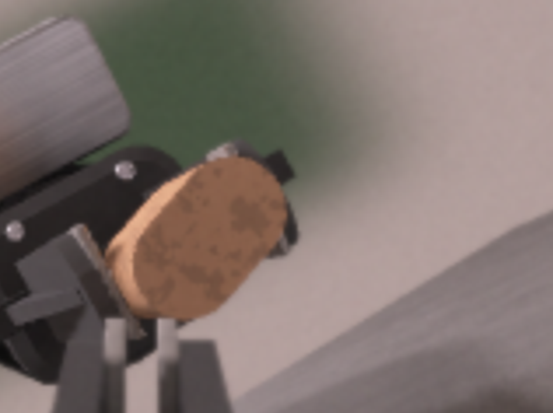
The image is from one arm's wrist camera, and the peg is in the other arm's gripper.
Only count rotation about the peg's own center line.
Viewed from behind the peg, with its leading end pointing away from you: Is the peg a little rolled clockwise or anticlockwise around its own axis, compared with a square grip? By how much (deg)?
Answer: 19.6° clockwise
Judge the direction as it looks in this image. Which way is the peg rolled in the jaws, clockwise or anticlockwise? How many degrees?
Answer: 19.6° anticlockwise
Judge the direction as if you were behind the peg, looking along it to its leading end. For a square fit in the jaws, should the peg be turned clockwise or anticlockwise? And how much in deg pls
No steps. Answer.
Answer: 19.6° anticlockwise
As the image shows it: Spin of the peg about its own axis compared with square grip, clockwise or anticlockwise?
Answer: Anticlockwise
